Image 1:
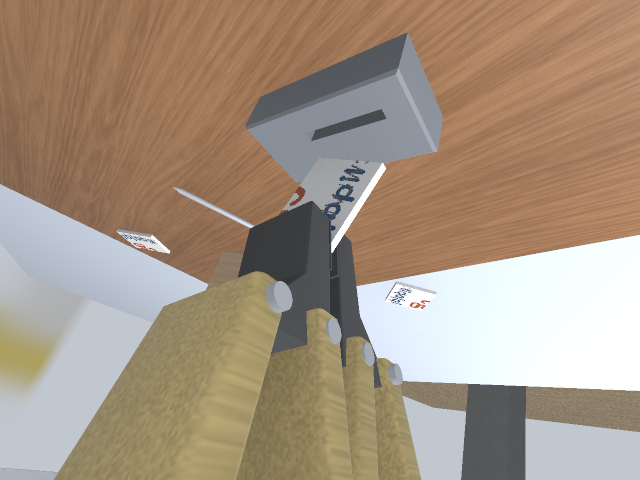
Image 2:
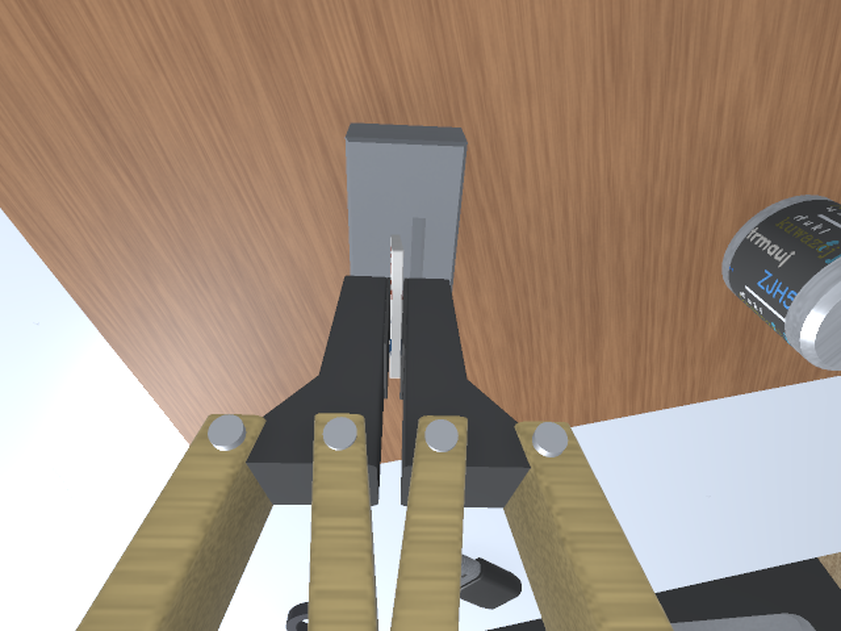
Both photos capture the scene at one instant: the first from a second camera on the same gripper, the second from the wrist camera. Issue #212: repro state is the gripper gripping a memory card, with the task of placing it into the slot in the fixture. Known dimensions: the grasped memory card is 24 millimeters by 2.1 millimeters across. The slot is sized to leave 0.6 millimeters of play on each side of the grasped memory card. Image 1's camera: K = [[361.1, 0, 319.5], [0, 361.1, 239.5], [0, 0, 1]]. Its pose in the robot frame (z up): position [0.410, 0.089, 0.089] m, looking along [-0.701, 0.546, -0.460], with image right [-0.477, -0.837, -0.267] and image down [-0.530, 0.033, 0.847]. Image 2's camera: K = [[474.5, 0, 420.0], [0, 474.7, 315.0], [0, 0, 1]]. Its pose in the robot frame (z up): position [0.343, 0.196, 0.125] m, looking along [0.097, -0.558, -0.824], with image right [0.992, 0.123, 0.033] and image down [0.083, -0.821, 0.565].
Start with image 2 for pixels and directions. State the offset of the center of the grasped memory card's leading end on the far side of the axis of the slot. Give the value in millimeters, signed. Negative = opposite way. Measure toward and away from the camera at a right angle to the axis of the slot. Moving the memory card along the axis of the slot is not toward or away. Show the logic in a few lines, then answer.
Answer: Image 2: leading end at (394, 283), slot at (416, 263)
Image 1: leading end at (350, 161), slot at (343, 126)
Let g be the gap along the axis, d the offset away from image 2's camera, and s the offset to the right in image 2
s ≈ -5.8 mm
In image 2 it looks 4.7 mm out along the axis: 0.47 g + 0.88 d + 0.04 s = 4.7
In image 1 it looks 8.1 mm out along the axis: 0.71 g - 0.52 d - 0.48 s = 8.1
Solving: g = 8.3 mm, d = 1.2 mm
So: 1.2
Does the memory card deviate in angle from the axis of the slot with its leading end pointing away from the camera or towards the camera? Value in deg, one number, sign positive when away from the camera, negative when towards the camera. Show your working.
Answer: Leading end at (394, 283)
30 mm back along its center line: (396, 314)
If it were straight, that would be at (392, 362)
The difference has a component of 42.5 px towards the camera
At about 4.19 px/mm, that's 42.5 / 4.19 = 10.1 mm
Its rear end leans asin(10.1 / 30) = 20° that way, so its leading end points away from the camera
So: 20
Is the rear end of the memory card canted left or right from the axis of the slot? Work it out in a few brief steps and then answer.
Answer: Leading end at (394, 283)
30 mm back along its center line: (396, 314)
If it were straight, that would be at (392, 362)
The difference has a component of 5.1 px right
At about 5.25 px/mm, that's 5.1 / 5.25 = 1.0 mm
Its rear end leans asin(1.0 / 30) = 2° that way, so its leading end points left
So: right
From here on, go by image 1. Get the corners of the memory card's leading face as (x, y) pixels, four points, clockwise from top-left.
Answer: (319, 156), (383, 162), (386, 167), (323, 161)
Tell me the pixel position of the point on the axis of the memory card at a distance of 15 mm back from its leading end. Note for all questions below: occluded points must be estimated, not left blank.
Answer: (321, 204)
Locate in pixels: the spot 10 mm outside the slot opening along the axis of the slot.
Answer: (334, 153)
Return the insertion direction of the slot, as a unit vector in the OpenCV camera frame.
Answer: [0.27, -0.85, 0.46]
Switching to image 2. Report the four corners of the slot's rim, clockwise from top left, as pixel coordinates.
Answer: (412, 217), (425, 218), (420, 303), (408, 303)
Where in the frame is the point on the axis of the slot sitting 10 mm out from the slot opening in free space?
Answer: (418, 282)
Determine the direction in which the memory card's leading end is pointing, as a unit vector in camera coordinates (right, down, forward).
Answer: [-0.06, -0.25, 0.97]
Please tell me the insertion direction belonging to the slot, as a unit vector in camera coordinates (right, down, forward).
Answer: [-0.03, -0.57, 0.82]
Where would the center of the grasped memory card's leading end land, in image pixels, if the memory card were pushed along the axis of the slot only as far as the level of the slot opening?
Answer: (394, 267)
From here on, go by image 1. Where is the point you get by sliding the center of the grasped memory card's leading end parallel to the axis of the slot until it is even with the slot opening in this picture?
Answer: (357, 139)
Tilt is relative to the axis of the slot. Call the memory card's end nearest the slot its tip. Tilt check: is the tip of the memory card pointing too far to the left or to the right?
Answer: right
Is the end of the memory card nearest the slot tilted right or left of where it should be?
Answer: right
